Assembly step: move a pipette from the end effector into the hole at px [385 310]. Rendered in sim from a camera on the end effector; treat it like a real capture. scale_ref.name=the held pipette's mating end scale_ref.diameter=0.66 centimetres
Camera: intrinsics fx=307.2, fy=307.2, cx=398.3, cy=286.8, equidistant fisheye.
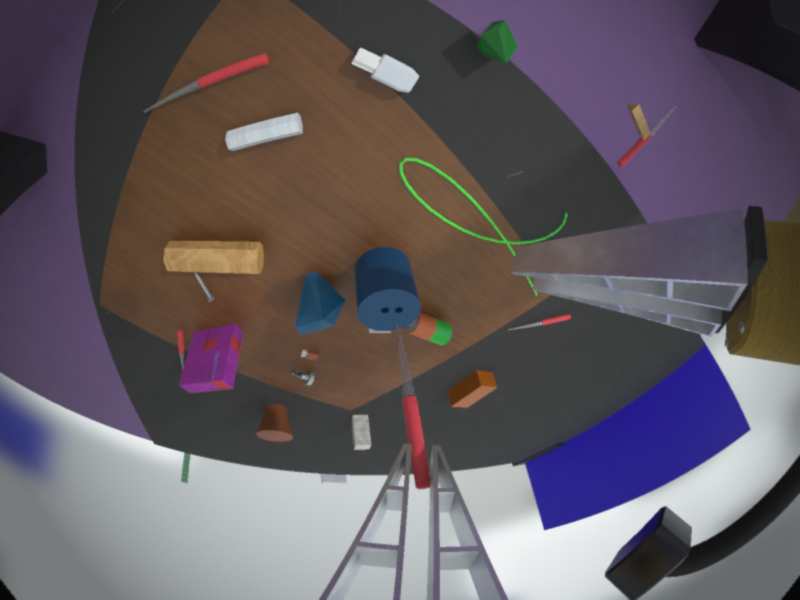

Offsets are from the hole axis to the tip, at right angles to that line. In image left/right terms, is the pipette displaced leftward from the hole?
No
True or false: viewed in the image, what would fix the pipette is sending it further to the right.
False
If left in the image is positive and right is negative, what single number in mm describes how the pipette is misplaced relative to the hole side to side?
-7.3 mm
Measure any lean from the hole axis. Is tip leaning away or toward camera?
away
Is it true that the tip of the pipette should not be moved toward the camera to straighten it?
No
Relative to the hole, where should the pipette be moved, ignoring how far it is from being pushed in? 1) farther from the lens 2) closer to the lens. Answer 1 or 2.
1
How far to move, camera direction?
33.8 mm away from the camera.
